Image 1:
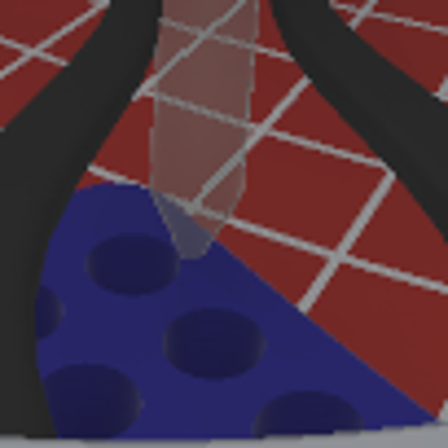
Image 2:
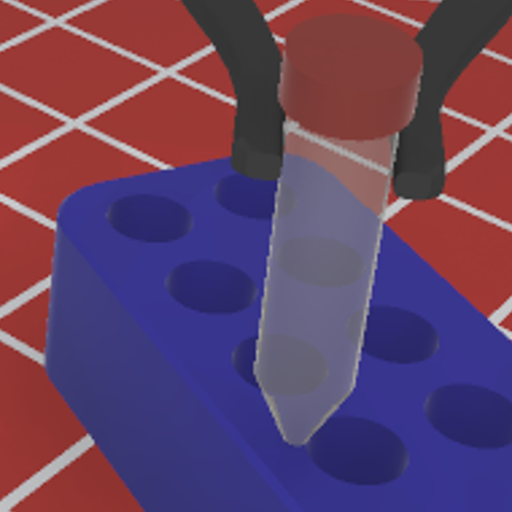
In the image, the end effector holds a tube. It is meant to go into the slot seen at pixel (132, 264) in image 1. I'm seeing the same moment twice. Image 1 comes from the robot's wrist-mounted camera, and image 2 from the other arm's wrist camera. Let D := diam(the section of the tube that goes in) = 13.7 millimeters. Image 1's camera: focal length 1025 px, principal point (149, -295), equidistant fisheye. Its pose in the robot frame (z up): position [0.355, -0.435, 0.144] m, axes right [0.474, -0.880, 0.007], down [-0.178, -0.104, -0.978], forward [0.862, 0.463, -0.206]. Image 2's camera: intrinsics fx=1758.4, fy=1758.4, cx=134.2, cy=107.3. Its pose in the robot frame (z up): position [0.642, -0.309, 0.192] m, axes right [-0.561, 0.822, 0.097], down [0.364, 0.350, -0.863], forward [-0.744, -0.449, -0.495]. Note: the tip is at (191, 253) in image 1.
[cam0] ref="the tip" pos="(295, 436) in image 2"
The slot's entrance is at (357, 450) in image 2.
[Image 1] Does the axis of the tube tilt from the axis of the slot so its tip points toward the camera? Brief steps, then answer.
If it were straight, the tube would be seen about 48° from end-on
It's seen about 54° from end-on
Its upper end leans 54 - 48 = 6° away from the camera, so its tip points toward the camera
So: Yes
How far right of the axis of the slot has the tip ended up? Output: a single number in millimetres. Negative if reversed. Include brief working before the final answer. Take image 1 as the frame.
Tip at (191, 253), slot at (132, 264)
Gap along the axis ≈ 1.4 mm
Pushed straight in, it lands at (191, 260)
Its miss has a component of 58.2 px right
Scale that way ≈ 6.55 px/mm
Offset = 58.2 / 6.55 = 8.9 mm
So: 8.9
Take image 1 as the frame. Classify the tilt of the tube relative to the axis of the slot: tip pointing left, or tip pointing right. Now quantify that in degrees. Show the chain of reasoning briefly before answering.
Tip at (191, 253)
30 mm back along its center line: (203, 86)
If it were straight, that would be at (197, 97)
The difference has a component of 6.3 px right
At about 7.15 px/mm, that's 6.3 / 7.15 = 0.9 mm
Its upper end leans asin(0.9 / 30) = 2° that way, so its tip points left
So: 2° left
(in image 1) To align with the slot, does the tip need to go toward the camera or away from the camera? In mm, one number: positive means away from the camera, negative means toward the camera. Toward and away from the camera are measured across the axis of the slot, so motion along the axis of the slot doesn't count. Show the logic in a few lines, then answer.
Image 1: tip at (191, 253), slot at (132, 264)
Image 2: tip at (295, 436), slot at (357, 450)
Let g be the gap along the axis, d the offset away from image 1's camera, and s the offset to the right in image 1
s ≈ 8.9 mm
In image 1 it looks 1.5 mm out along the axis: 0.73 g + 0.68 d - 0.03 s = 1.5
In image 2 it looks -0.2 mm out along the axis: 0.77 g - 0.63 d - 0.07 s = -0.2
Solving: g = 1.4 mm, d = 1.1 mm
So: -1.1
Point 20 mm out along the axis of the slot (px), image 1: (132, 164)
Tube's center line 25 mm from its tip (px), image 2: (315, 302)
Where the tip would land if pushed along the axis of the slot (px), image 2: (293, 444)
